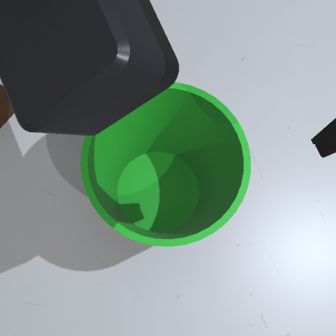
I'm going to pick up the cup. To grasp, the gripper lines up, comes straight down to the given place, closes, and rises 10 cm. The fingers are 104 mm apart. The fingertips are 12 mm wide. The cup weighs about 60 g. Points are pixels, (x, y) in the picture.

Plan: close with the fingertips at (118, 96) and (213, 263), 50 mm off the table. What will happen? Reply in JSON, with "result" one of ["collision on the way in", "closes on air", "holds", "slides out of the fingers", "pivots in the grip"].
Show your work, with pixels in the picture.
Way in: clear.
The fingers overlap it by 25 mm from their tips.
Width at the pads: 82 mm
Once gripped, the pads press on it head-on.
Weight: about 60 g
Center of mass: (160, 180), 0 mm horizontally from the middle of where it's gripped
The pads can hold that.
Answer: {"result": "holds"}
